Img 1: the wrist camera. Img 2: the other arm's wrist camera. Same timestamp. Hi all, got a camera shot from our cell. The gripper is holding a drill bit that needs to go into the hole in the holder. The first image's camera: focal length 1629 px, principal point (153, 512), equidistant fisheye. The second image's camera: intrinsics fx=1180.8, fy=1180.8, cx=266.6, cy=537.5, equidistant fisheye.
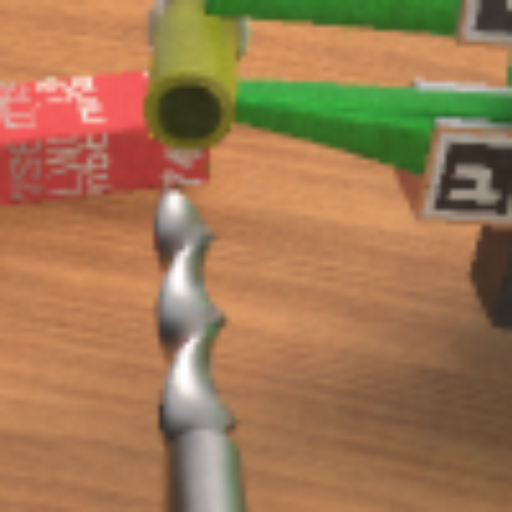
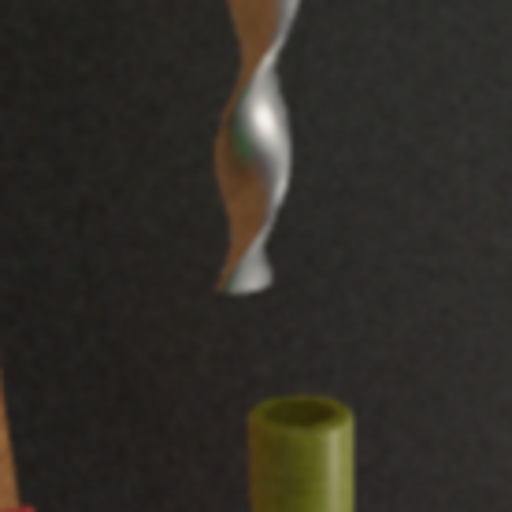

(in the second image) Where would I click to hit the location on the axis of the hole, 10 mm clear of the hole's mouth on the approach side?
(298, 334)
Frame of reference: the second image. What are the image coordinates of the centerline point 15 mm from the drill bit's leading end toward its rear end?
(252, 158)
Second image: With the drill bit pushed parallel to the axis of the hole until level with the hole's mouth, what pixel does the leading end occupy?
(249, 417)
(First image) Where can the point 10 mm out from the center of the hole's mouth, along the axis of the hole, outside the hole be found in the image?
(185, 148)
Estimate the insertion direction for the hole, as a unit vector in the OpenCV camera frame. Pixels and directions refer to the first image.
[0.07, -0.66, 0.74]
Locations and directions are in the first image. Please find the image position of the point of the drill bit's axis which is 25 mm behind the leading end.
(191, 312)
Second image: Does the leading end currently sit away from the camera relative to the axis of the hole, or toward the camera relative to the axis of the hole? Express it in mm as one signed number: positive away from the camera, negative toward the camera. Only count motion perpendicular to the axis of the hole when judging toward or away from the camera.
-1.0
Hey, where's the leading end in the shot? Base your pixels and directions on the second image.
(244, 284)
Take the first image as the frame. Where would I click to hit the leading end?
(184, 214)
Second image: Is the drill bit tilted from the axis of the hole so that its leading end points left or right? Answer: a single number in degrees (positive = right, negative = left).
-5
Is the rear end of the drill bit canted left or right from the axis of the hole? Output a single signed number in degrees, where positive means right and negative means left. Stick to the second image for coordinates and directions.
5
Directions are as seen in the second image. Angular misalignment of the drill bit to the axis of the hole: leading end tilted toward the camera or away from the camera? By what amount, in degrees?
4° away
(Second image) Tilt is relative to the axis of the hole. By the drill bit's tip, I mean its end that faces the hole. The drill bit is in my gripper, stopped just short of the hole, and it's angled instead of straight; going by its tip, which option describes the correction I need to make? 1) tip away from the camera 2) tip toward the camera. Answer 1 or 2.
2
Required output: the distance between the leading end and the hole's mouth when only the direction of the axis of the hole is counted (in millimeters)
16.5
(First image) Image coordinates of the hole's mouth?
(189, 113)
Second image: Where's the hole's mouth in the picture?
(300, 412)
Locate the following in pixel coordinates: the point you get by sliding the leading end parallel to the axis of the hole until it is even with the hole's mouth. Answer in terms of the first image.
(190, 152)
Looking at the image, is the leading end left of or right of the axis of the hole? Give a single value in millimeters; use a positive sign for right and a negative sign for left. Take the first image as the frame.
0.8
